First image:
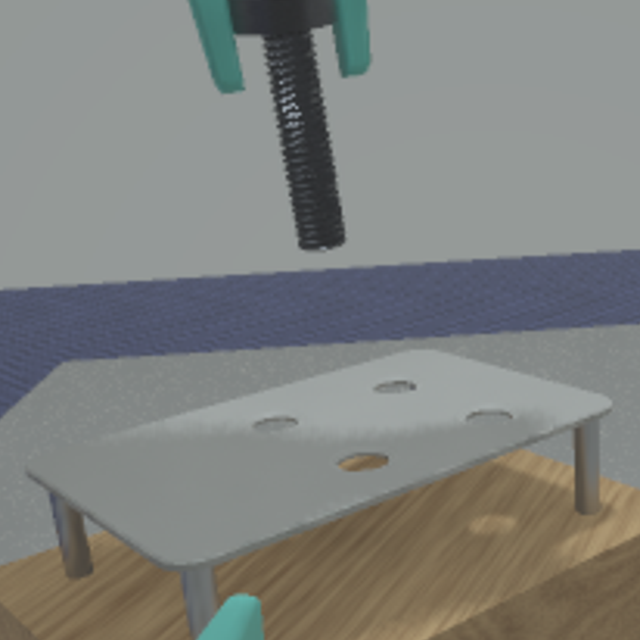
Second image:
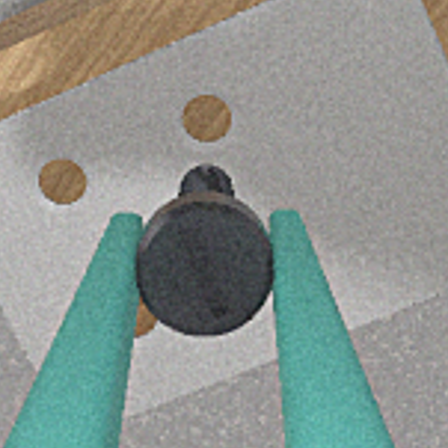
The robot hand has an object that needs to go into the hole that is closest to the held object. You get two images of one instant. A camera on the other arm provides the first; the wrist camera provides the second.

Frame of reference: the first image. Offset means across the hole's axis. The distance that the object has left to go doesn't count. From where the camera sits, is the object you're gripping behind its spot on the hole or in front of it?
In front
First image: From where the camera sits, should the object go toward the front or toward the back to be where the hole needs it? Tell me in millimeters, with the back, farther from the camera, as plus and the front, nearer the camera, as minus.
+1.2 mm
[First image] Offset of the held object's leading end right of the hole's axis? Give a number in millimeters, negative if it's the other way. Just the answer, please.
-3.0
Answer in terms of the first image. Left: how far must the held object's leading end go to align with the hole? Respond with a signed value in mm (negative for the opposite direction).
-3.0
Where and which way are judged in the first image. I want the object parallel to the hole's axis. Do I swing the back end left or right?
Right
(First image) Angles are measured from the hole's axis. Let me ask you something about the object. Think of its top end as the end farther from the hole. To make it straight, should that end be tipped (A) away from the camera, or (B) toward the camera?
A
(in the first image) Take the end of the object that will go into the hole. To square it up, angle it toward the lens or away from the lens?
Toward the lens
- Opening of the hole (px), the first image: (363, 457)
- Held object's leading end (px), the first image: (322, 243)
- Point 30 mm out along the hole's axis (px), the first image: (345, 285)
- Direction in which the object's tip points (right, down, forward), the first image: [0.09, 0.87, 0.49]
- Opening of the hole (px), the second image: (206, 120)
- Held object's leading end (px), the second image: (206, 190)
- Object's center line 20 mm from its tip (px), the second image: (205, 227)
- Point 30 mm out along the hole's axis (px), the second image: (189, 177)
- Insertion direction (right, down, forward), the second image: [0.06, -0.24, 0.97]
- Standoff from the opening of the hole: 37.2 mm
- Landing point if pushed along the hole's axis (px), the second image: (223, 116)
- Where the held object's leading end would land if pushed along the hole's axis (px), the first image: (346, 461)
